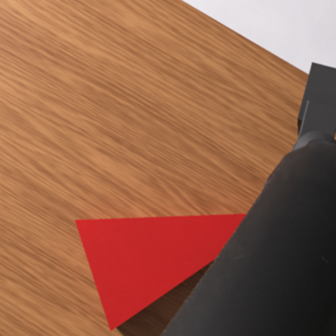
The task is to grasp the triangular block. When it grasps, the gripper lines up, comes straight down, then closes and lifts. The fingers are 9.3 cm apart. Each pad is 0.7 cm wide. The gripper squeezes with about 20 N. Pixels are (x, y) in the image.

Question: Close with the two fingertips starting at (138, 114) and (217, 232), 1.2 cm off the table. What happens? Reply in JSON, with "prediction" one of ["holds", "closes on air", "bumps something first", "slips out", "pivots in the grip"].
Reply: {"prediction": "bumps something first"}
